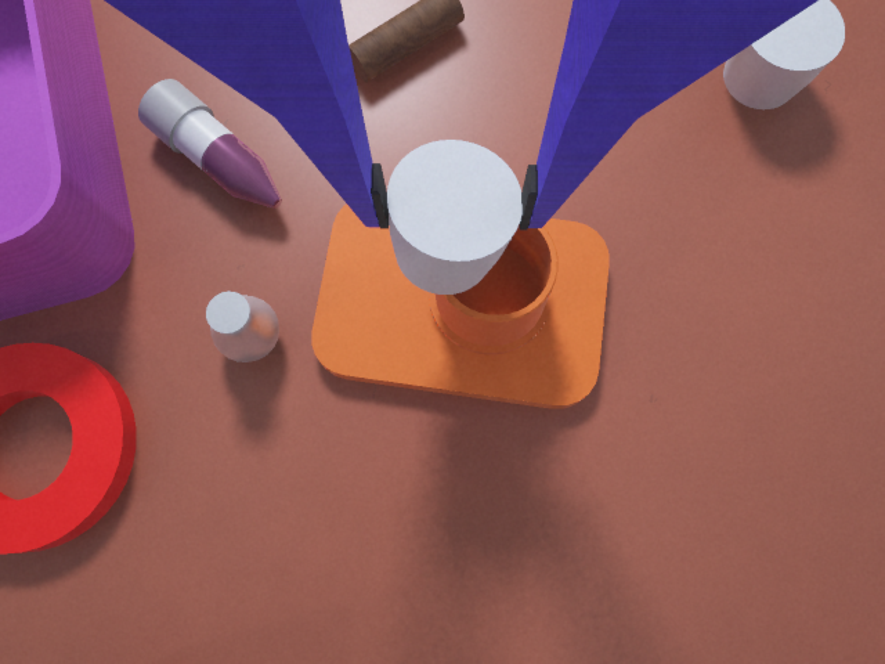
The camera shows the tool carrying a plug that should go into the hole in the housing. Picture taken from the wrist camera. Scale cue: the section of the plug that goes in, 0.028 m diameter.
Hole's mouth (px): x=495, y=261
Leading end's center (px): x=443, y=249
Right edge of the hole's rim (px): x=551, y=265
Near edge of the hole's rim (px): x=492, y=314
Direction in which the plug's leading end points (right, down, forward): [-0.10, 0.33, 0.94]
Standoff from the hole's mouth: 8.6 mm
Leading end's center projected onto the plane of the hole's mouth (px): x=443, y=261
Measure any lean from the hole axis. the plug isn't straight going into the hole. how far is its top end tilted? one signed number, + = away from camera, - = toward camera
+5.2°
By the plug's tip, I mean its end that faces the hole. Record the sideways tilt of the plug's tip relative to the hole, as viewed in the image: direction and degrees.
Left, 5.9°
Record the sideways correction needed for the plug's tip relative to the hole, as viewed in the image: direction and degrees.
Right, 5.9°
